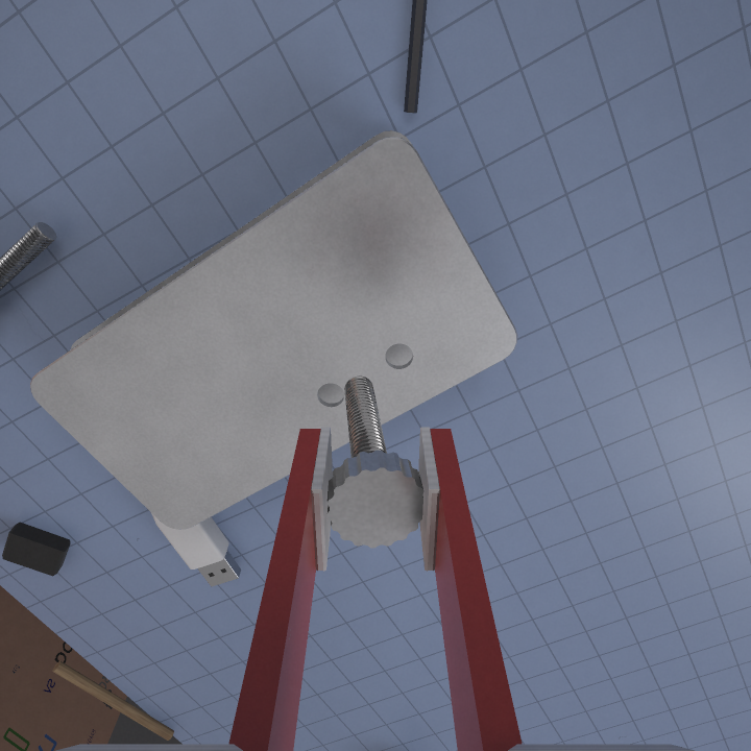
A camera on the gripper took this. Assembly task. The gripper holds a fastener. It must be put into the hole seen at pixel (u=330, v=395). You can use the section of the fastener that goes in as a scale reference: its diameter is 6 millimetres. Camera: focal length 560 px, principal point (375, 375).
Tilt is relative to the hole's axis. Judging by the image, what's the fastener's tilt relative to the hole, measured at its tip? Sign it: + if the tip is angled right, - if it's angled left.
-5°
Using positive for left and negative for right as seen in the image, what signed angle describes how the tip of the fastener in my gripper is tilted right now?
5°
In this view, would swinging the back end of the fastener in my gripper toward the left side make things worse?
No
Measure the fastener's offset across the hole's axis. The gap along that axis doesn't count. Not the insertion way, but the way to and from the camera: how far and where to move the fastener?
22 mm farther from the camera
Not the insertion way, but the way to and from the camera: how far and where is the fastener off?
22 mm too close to the camera
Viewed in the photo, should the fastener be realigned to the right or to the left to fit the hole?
Left
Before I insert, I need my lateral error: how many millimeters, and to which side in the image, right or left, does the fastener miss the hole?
6 mm, right
